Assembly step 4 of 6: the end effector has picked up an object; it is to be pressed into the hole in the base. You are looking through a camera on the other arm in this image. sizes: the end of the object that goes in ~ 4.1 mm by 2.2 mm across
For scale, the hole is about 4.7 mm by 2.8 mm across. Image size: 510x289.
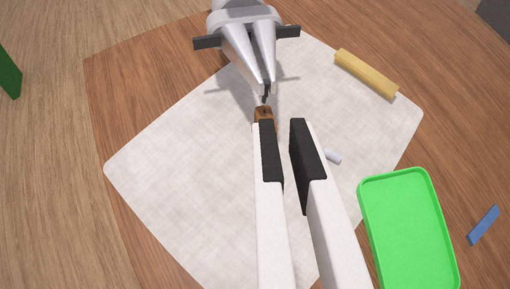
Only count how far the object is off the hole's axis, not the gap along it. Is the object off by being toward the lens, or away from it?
Away from the lens, 5.0 mm.

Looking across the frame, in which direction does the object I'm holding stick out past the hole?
To the left.
